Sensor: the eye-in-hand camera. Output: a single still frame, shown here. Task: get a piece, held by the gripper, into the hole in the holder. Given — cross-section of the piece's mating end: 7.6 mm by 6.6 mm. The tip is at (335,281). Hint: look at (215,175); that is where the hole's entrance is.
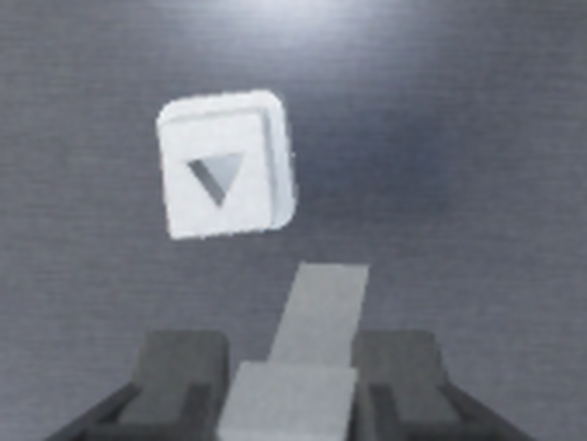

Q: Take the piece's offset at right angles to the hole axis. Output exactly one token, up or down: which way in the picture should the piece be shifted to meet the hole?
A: up
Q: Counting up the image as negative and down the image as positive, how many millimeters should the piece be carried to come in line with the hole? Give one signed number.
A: -7.3 mm
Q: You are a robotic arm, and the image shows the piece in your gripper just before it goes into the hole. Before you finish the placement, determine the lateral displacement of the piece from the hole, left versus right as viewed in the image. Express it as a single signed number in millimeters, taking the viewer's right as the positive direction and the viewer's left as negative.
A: +17.4 mm
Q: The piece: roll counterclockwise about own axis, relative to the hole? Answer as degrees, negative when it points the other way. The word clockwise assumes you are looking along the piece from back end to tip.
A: -8
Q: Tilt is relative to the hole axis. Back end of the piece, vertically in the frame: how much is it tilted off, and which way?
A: 12°, down
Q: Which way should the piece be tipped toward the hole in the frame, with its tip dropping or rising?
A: dropping
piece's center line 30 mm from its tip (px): (299,420)
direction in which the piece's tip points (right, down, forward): [0.12, -0.11, 0.99]
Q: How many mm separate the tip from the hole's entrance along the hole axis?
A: Can't tell exactly when looking along the axis: about 21 to 41 mm. A side view would help.
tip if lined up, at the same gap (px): (180,214)
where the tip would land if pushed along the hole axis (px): (340,230)
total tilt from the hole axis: 13°
